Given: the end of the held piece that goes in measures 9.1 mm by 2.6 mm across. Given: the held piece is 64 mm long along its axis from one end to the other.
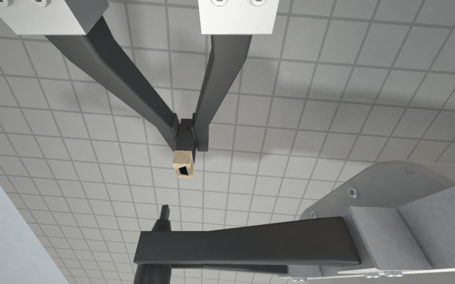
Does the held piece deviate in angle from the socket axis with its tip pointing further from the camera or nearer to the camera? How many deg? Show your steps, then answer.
If it were straight, the held piece would be seen about 75° from end-on
It's seen about 75° from end-on
Its tail end leans 75 - 75 = 0°
So: 0 degrees
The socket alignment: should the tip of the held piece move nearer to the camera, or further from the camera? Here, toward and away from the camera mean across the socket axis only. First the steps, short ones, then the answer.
Tip at (166, 207), socket at (183, 171)
Gap along the axis ≈ 14.8 mm
Pushed straight in, it lands at (171, 177)
Its miss has a component of 7.1 px further from the camera
Scale that way ≈ 0.86 px/mm
Offset = 7.1 / 0.86 = 8.3 mm
So: Nearer
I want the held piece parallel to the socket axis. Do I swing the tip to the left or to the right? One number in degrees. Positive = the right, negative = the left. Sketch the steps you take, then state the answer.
Tip at (166, 207)
20 mm back along its center line: (156, 260)
If it were straight, that would be at (156, 260)
The difference has a component of 0.4 px to the right
At about 2.68 px/mm, that's 0.4 / 2.68 = 0.1 mm
Its tail end leans asin(0.1 / 20) = 0° that way
So: 0
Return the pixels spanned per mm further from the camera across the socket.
0.9
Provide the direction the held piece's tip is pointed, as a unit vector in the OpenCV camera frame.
[-0.01, -0.80, 0.60]
